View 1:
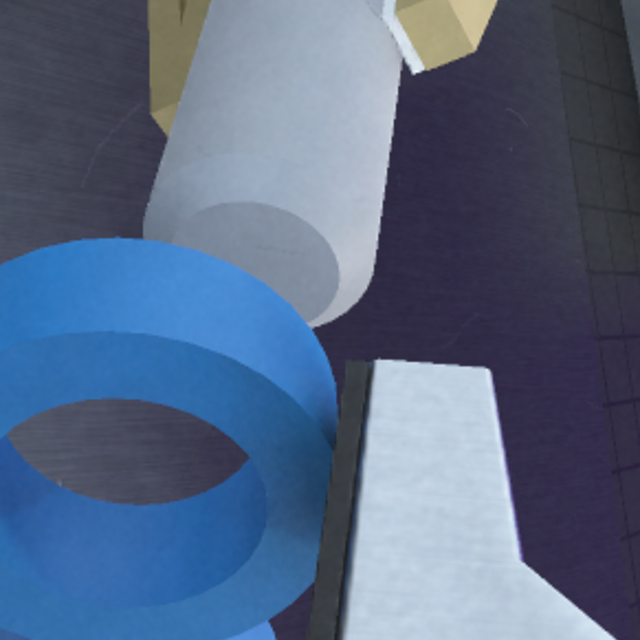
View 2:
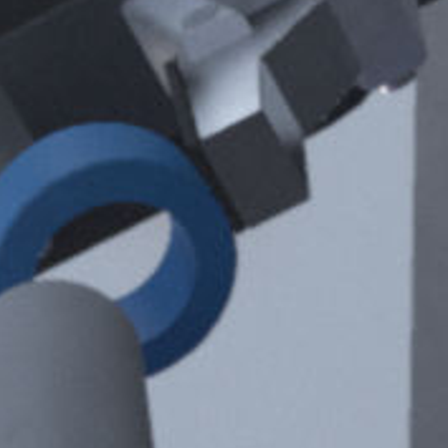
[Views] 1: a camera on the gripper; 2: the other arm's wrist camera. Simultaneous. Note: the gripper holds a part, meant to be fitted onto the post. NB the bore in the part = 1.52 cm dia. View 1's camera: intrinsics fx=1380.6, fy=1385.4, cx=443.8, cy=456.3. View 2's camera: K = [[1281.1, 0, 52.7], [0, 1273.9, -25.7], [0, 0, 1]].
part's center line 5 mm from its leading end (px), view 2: (103, 251)
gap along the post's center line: 11 mm
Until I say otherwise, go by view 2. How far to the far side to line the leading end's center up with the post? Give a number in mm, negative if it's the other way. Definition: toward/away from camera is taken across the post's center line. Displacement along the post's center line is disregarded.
+1
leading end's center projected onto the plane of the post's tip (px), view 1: (168, 284)
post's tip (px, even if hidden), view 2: (53, 348)
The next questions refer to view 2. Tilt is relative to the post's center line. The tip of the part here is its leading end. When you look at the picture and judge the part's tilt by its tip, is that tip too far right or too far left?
The tip is too far right.
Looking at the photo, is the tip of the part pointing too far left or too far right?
It's pointing too far right.
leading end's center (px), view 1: (134, 408)
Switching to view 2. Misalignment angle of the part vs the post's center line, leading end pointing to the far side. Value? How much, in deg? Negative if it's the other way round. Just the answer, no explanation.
+3
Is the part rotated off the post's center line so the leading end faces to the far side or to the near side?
far side
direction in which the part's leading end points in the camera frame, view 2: [0.20, 0.27, -0.94]
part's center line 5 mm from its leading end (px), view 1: (128, 466)
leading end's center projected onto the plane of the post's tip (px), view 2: (122, 336)
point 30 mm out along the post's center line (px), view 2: (53, 202)
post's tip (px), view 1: (254, 269)
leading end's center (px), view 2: (116, 277)
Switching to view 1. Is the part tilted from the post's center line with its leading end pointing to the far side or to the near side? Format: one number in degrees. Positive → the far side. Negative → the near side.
+10
